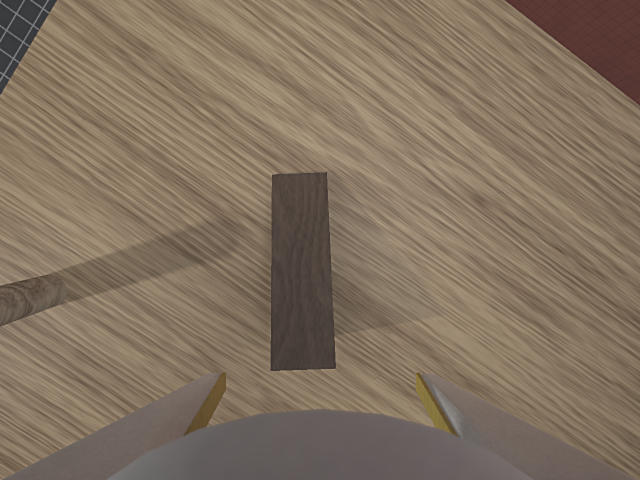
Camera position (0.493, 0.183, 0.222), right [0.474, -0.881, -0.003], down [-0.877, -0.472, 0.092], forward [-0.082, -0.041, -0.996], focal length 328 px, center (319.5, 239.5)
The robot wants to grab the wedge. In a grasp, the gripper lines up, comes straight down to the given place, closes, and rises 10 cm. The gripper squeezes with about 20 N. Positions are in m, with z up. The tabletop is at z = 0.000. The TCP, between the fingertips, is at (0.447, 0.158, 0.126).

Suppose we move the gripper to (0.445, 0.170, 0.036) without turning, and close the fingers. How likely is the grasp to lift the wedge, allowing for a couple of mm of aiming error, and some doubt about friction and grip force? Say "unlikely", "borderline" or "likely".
unlikely
